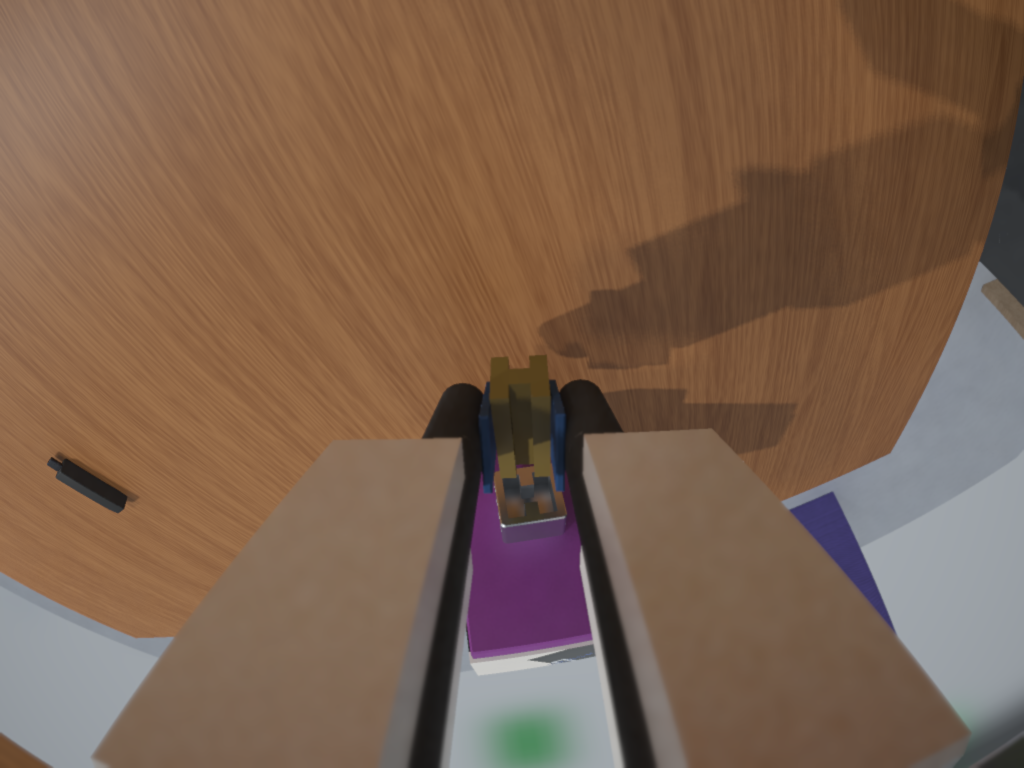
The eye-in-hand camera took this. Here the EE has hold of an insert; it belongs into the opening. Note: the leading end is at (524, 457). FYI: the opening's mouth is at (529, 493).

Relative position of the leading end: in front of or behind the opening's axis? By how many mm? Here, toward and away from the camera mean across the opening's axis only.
Behind, 4 mm

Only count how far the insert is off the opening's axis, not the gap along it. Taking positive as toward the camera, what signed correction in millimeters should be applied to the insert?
+4 mm

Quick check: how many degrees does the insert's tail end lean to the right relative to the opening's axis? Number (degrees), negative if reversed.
-1

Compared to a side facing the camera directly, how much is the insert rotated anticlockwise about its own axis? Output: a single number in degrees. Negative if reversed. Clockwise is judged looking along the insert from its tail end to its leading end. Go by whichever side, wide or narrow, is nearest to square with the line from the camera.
-2

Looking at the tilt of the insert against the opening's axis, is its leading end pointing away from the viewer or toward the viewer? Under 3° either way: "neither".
neither

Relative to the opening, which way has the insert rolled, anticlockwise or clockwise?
Clockwise

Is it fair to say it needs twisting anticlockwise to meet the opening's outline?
Yes

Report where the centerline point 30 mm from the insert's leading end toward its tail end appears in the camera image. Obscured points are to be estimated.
(520, 386)

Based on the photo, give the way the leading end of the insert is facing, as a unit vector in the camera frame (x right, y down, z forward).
[0.05, 0.69, 0.73]

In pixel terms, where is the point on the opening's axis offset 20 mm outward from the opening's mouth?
(528, 457)

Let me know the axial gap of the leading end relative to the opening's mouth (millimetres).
14 mm

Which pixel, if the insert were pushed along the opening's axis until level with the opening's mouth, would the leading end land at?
(525, 481)
